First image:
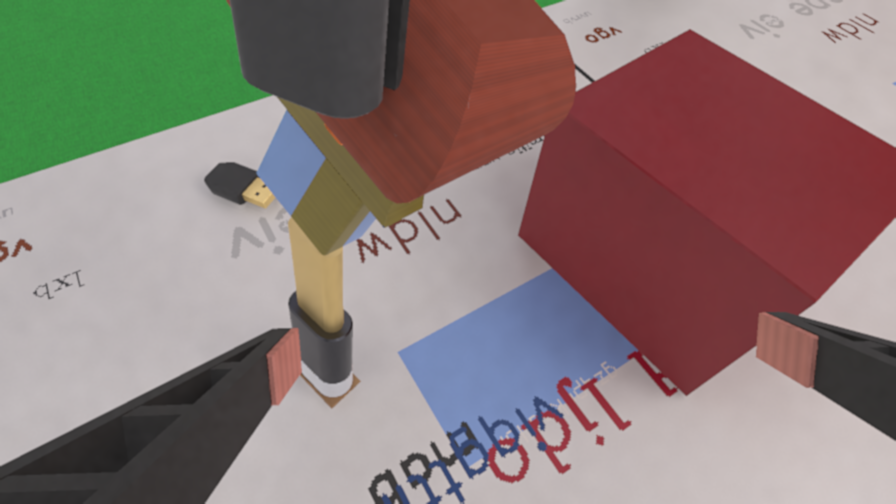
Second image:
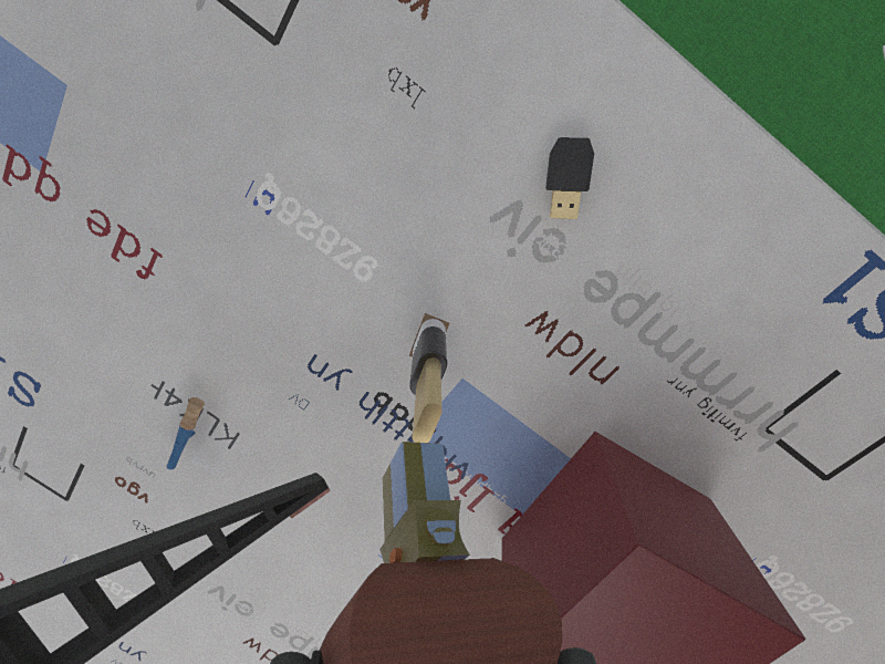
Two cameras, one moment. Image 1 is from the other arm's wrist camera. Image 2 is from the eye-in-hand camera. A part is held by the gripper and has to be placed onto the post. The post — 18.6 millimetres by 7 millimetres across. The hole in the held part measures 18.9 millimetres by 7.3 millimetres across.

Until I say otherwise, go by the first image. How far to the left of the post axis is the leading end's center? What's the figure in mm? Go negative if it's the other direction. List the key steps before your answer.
Leading end at (310, 205), post at (315, 235)
Gap along the axis ≈ 16.5 mm
Pushed straight on, it lands at (314, 251)
Its miss has a component of 2.0 px left
Scale that way ≈ 3.92 px/mm
Offset = 2.0 / 3.92 = 0.5 mm
Final answer: +0.5
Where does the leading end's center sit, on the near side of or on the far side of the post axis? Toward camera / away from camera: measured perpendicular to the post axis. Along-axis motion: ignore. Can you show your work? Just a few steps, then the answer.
The first image: leading end at (310, 205), post at (315, 235)
The second image: leading end at (411, 461), post at (427, 424)
Let g be the gap along the axis, d the offset away from the first image's camera, and s the offset to the right in the first image
s ≈ -0.5 mm
In the first image it looks 7.0 mm out along the axis: 0.68 g + 0.74 d = 7.0
In the second image it looks 12.0 mm out along the axis: 0.58 g - 0.48 d + 0.66 s = 12.0
Solving: g = 16.5 mm, d = -5.7 mm
Final answer: near side
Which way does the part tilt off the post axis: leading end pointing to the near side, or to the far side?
far side
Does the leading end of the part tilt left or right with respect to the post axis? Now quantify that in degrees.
left, 23 degrees
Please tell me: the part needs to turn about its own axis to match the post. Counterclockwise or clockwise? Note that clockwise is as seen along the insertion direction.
clockwise
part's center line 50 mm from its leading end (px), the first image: (419, 33)
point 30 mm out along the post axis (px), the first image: (308, 144)
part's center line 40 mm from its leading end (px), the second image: (423, 605)
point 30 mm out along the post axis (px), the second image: (425, 484)
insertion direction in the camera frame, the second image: [-0.02, -0.38, 0.92]
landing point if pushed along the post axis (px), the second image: (413, 430)
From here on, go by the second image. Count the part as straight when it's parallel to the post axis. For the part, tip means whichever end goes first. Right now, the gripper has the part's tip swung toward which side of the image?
Left
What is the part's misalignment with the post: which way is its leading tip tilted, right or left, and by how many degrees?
Left, 8 degrees
